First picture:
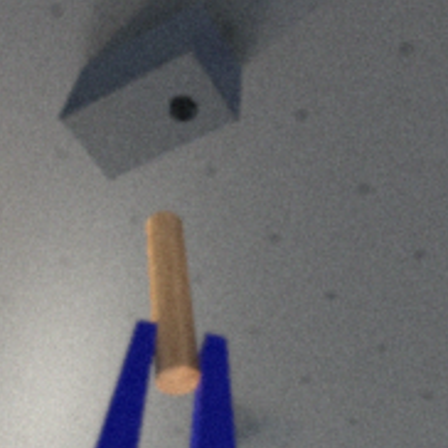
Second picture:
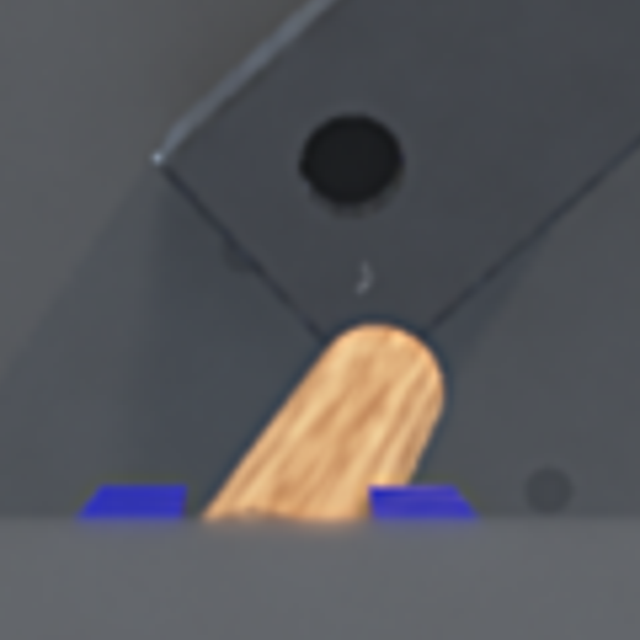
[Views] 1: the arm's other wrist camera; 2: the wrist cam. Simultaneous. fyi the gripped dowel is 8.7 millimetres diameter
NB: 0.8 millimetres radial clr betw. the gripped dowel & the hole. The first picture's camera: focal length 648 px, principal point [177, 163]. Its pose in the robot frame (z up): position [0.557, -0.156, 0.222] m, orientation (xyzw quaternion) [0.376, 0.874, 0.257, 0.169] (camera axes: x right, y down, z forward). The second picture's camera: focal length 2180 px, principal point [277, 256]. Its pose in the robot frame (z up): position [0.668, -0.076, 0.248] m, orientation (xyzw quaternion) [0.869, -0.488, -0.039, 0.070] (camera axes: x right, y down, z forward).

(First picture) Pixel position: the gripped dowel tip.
[164, 224]
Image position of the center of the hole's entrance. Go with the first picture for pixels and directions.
[183, 108]
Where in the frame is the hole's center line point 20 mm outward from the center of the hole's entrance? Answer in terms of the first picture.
[177, 142]
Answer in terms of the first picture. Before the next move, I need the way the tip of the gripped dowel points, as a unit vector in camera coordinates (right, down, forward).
[-0.08, -0.60, 0.80]
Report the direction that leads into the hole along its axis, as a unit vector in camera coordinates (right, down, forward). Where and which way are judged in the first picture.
[0.10, -0.58, 0.81]
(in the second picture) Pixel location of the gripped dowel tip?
[377, 390]
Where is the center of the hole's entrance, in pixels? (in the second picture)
[352, 166]
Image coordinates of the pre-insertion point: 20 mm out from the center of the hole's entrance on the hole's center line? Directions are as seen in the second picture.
[360, 193]
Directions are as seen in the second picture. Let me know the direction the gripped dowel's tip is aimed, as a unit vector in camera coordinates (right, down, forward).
[0.18, -0.17, 0.97]
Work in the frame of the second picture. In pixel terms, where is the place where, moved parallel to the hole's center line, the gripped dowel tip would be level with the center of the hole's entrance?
[346, 240]
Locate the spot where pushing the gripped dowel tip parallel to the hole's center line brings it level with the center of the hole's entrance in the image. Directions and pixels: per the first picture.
[188, 90]
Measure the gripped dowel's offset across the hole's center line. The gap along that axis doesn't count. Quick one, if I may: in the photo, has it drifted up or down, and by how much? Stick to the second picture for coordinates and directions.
Down, 7 mm
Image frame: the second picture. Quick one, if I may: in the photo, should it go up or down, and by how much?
Up, 7 mm
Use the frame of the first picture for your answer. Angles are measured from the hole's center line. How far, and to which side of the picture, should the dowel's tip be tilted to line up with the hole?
10° to the right
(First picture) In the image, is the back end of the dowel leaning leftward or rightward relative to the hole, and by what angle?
Rightward, 10°
